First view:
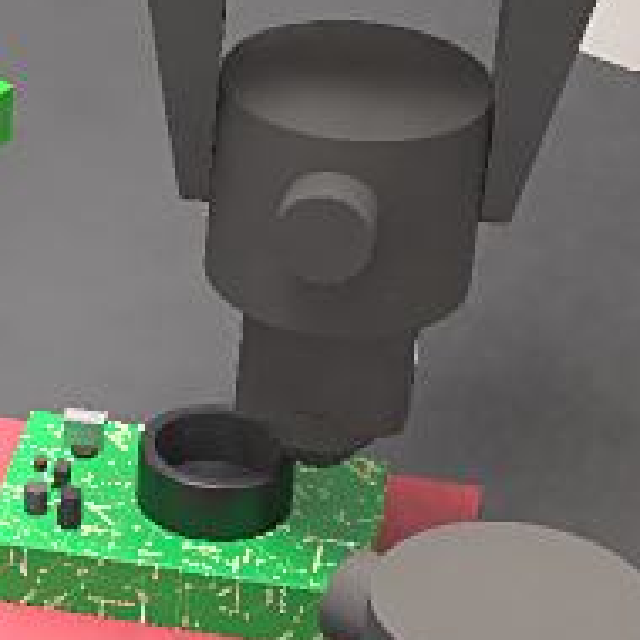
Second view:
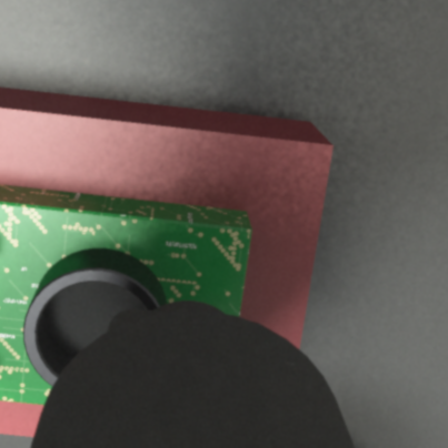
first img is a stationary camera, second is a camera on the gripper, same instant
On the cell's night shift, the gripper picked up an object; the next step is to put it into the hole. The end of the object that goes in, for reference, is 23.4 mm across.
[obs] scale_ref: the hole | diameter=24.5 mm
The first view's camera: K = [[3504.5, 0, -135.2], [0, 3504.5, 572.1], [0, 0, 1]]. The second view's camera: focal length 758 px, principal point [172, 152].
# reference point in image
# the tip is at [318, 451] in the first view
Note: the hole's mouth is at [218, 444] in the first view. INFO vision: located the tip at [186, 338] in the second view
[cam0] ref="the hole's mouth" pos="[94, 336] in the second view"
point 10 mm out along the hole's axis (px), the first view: [221, 400]
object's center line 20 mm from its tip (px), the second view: [188, 388]
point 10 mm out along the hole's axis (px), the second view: [89, 359]
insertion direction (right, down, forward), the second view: [0.00, -0.23, 0.97]
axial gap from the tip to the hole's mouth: 0.4 mm
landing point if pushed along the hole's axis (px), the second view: [186, 337]
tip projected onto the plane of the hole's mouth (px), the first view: [318, 453]

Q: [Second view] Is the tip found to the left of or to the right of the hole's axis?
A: right

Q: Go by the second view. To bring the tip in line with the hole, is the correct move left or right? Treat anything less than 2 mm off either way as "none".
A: left
